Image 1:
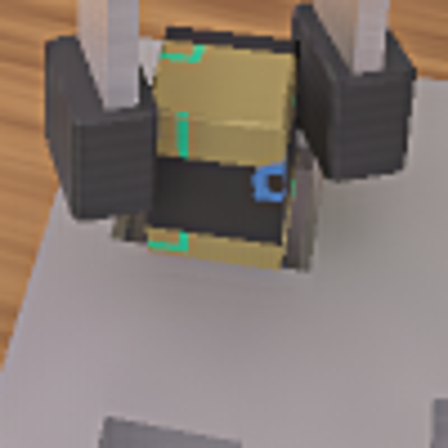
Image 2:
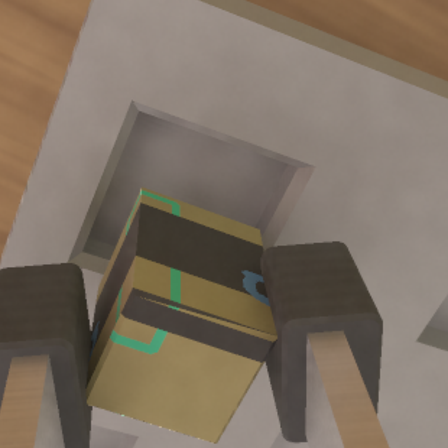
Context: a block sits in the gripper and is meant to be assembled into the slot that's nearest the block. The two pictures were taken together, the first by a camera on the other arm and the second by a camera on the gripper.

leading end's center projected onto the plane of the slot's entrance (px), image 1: [223, 219]
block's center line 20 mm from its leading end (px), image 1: [223, 93]

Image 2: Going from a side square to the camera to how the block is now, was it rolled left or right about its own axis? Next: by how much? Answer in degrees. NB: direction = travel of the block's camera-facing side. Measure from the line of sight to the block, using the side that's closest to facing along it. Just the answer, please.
right, 22 deg
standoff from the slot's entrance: 0.0 cm
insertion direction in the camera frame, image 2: [-0.04, -0.48, 0.88]

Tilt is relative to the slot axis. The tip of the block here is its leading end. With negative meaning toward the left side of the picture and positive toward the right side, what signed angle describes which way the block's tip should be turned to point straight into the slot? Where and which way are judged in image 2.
-2°

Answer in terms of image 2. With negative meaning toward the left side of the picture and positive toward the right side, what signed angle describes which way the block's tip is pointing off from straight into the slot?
+2°
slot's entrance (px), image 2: [188, 216]

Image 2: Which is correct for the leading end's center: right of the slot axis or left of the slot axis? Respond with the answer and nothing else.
left

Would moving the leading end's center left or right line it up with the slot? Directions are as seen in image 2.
right

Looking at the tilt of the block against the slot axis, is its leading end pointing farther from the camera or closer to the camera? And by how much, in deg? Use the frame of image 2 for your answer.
farther, 1 deg

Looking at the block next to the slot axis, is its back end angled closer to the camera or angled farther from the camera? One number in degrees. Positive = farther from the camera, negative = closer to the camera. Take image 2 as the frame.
-1
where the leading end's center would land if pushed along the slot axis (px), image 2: [177, 254]

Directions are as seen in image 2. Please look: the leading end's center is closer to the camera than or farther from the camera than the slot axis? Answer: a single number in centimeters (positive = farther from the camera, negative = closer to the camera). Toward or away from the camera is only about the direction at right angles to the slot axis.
0.6

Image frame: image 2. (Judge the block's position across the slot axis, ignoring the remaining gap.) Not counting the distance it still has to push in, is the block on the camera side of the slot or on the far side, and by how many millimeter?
On the far side, 6 mm.
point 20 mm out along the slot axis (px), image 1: [229, 64]

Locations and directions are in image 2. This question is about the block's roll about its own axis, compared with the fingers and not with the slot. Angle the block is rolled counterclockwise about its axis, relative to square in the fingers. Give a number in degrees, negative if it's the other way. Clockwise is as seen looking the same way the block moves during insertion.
-26
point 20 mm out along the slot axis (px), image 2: [197, 310]
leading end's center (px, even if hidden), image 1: [223, 216]
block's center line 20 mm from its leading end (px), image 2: [177, 354]
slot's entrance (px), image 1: [222, 184]

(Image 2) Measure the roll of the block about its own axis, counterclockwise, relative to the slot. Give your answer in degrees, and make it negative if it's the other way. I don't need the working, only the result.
0
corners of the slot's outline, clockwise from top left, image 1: [154, 115], [316, 139], [299, 261], [123, 231]
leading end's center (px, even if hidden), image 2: [177, 256]
